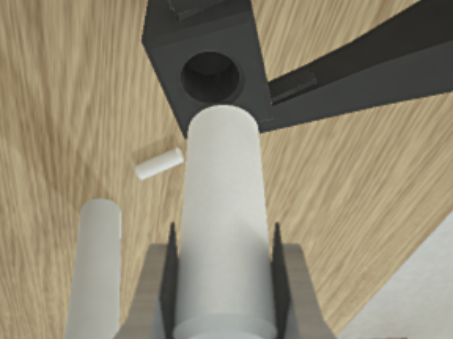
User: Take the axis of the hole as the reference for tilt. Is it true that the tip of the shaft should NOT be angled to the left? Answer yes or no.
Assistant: no

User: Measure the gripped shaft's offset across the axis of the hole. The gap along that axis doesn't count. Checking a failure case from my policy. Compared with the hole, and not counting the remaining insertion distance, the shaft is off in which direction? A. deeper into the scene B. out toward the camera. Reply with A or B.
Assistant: B

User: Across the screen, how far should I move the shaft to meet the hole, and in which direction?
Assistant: 3.0 mm to the left
